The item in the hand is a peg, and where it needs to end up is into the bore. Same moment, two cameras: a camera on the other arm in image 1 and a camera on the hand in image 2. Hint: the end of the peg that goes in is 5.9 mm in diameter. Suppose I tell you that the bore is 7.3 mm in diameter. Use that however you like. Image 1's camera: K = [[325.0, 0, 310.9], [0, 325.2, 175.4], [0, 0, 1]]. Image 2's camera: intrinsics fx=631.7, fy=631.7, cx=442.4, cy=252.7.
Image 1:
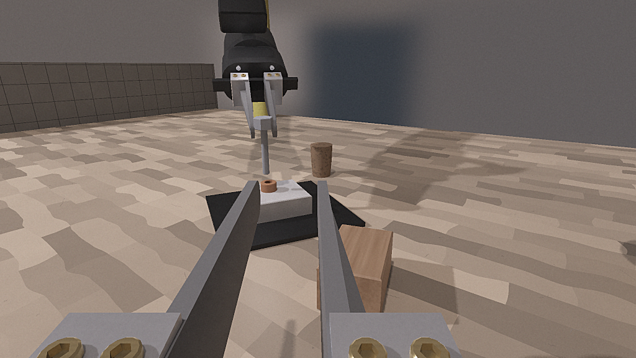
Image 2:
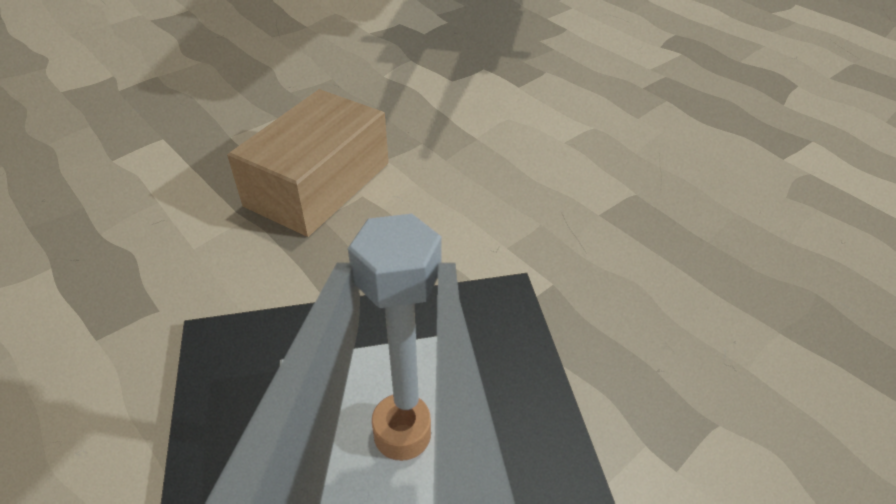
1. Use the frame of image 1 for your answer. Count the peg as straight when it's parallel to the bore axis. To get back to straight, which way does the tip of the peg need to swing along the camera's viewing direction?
Toward the camera

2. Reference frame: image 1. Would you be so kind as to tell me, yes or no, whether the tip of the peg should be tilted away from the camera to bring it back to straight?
No
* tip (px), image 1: (266, 173)
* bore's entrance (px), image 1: (268, 182)
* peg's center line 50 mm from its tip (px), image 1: (263, 117)
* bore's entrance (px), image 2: (401, 417)
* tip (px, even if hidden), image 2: (406, 400)
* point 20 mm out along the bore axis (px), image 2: (396, 370)
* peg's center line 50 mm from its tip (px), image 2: (394, 241)
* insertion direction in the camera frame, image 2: [0.00, 0.70, 0.71]
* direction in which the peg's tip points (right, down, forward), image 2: [0.00, 0.73, 0.68]
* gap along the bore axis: 8 mm
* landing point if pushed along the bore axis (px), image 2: (407, 417)
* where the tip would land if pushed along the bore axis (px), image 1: (266, 182)

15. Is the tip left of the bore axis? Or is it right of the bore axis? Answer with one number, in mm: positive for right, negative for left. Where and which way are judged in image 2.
2

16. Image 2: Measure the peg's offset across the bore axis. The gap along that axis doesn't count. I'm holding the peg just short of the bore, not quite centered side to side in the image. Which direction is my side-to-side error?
Rightward.
